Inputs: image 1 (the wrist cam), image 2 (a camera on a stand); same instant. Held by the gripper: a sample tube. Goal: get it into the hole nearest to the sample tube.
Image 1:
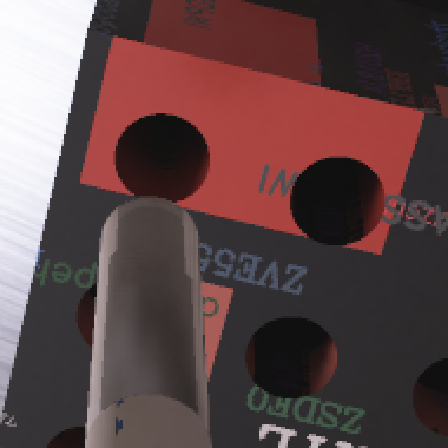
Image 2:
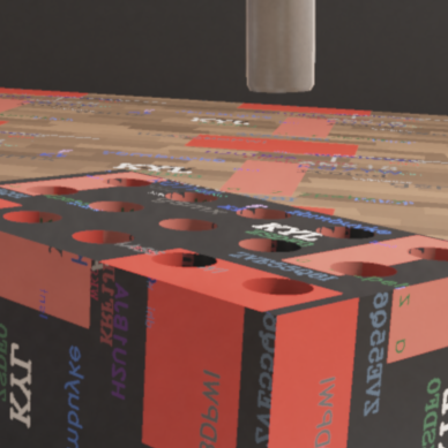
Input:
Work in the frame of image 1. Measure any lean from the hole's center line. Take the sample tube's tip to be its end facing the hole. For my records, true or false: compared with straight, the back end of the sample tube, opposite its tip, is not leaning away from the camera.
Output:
True
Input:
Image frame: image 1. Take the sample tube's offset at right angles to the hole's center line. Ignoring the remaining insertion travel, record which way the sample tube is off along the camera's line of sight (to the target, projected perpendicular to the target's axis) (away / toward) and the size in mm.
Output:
Toward, 3 mm
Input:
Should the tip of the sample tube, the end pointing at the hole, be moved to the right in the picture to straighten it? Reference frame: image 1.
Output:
Yes
